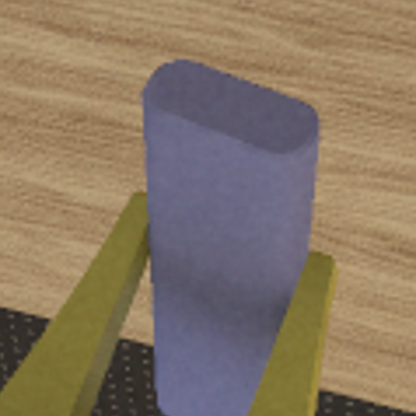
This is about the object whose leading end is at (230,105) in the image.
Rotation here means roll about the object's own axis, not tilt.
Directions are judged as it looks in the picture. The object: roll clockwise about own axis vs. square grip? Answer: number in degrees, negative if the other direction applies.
4
